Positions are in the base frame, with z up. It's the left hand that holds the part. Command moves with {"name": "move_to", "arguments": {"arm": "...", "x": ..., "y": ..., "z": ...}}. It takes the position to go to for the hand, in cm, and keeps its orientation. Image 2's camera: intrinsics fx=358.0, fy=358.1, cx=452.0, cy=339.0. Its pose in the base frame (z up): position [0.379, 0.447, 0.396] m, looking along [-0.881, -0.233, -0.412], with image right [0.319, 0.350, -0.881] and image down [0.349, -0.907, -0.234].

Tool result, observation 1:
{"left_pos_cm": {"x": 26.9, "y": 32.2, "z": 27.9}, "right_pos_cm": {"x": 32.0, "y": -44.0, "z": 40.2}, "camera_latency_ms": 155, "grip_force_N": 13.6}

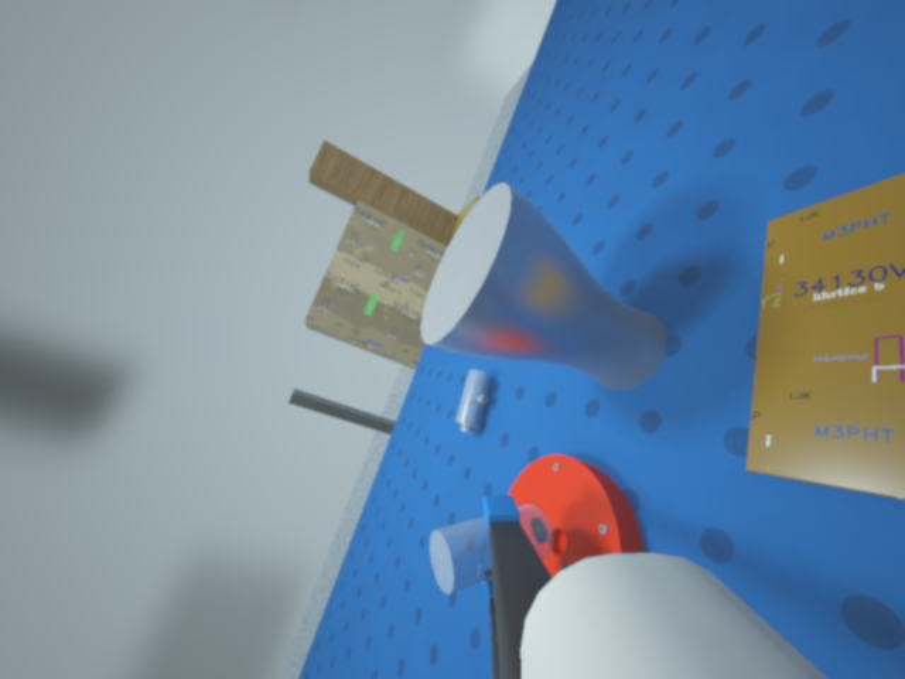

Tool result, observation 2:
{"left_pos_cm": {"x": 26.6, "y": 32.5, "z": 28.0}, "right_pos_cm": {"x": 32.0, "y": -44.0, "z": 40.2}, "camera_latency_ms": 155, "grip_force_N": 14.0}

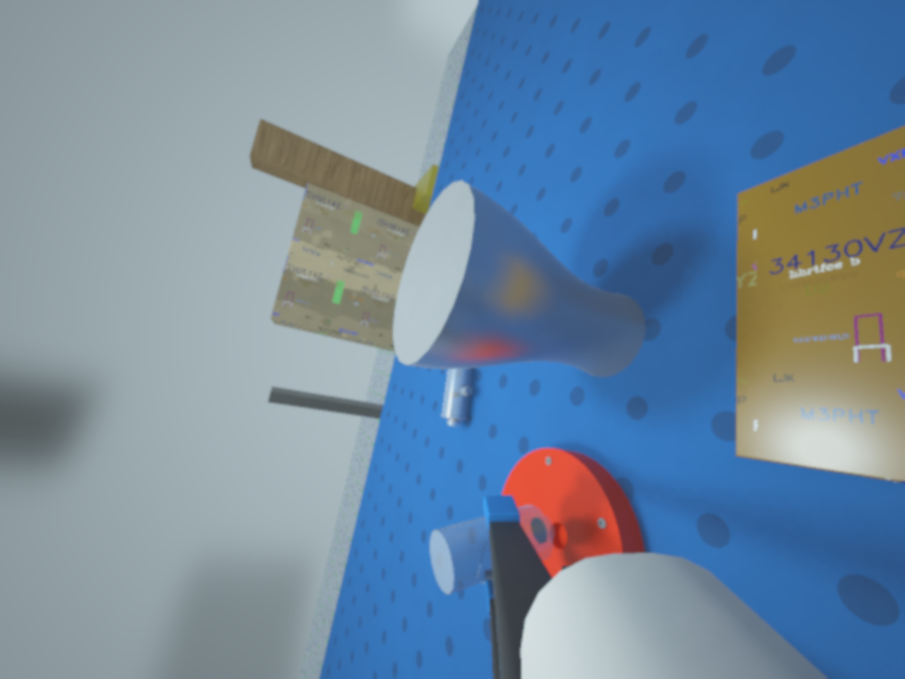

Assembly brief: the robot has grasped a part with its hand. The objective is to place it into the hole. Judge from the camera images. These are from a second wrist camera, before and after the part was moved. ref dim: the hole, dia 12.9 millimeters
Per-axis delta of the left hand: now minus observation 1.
{"x": -0.3, "y": 0.3, "z": 0.1}
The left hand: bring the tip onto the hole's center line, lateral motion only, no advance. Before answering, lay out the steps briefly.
Now at {"x": 26.6, "y": 32.5, "z": 28.0}
Move by {"x": -0.5, "y": -1.1, "z": 0.0}
x: 26.6 - 0.5 = 26.1
y: 32.5 - 1.1 = 31.4
z: 28.0 + 0.0 = 28.0
So: {"name": "move_to", "arguments": {"arm": "left", "x": 26.1, "y": 31.4, "z": 28.0}}
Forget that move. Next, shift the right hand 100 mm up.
{"name": "move_to", "arguments": {"arm": "right", "x": 32.0, "y": -44.0, "z": 50.2}}
